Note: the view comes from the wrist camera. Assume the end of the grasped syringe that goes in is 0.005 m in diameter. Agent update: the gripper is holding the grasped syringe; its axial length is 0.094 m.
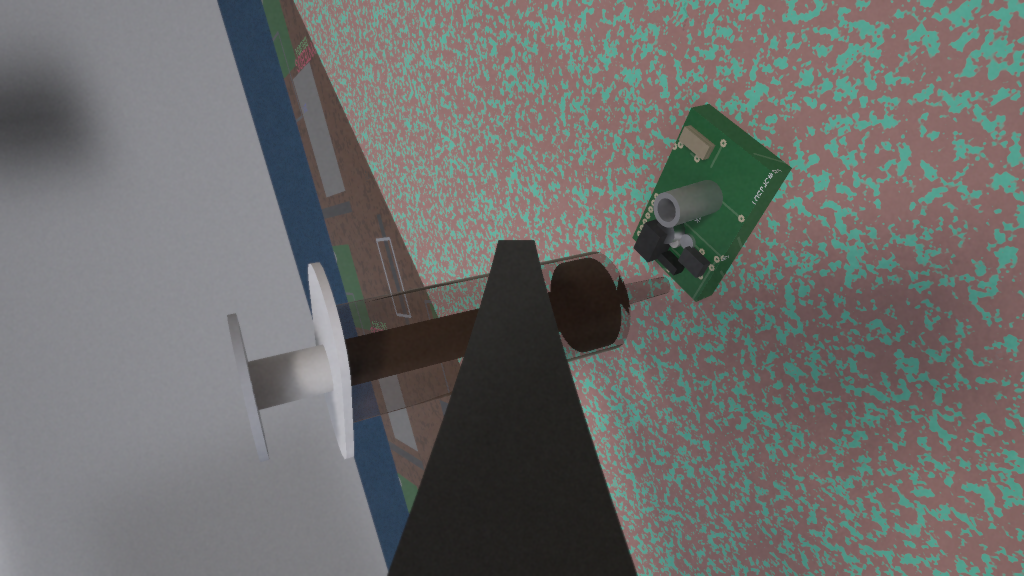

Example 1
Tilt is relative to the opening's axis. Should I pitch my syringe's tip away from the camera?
Yes.
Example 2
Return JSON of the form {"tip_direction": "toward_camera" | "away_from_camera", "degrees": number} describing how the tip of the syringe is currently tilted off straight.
{"tip_direction": "toward_camera", "degrees": 7.2}
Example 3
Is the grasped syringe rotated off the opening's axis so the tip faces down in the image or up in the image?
Down
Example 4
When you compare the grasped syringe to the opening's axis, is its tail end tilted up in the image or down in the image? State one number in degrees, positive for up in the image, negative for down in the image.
+6.2
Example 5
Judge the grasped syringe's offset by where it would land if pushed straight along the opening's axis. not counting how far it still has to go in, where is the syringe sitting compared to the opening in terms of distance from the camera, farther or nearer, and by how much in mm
nearer, 1.5 mm
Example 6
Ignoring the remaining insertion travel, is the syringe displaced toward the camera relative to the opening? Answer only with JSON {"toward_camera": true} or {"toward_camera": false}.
{"toward_camera": true}
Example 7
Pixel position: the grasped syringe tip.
[664, 285]
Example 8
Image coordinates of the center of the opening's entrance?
[666, 210]
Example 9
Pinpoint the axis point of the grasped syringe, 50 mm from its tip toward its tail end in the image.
[469, 333]
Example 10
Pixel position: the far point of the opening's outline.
[658, 213]
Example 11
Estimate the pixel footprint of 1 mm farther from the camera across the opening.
3.0
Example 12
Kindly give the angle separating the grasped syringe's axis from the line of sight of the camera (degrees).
54.3 degrees
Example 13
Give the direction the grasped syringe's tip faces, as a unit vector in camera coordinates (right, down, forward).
[0.90, -0.21, 0.38]
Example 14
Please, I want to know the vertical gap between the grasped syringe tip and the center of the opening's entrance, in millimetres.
10.2 mm
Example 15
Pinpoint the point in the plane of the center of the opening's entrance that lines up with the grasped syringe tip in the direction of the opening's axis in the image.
[694, 273]
